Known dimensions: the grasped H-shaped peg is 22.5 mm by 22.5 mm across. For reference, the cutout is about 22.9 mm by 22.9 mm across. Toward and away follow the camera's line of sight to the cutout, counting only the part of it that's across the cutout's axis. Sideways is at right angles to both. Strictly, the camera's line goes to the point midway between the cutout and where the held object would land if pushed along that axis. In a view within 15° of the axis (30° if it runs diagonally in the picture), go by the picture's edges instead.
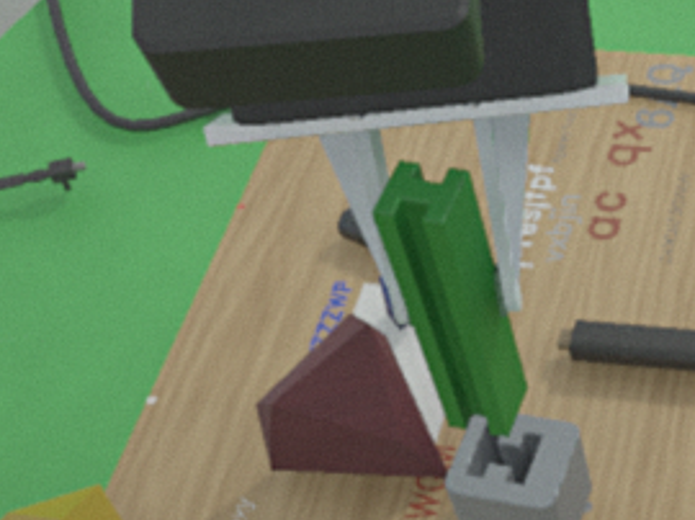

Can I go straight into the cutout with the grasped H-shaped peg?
Yes. It's lined up and straight, so push it straight in.
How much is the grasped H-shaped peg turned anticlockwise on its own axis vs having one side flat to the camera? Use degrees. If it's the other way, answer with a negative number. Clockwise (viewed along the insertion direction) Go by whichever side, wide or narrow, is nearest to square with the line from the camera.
-33
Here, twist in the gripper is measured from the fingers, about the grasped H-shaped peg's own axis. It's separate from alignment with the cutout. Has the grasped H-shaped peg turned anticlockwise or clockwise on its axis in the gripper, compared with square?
Clockwise
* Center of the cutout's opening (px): (503, 454)
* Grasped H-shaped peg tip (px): (489, 408)
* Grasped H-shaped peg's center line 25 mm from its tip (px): (475, 364)
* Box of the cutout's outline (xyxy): [465, 425, 541, 483]
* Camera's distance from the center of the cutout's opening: 53.6 cm
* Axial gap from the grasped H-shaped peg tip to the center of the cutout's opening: 28.5 mm
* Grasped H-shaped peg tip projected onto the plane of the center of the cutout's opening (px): (503, 454)
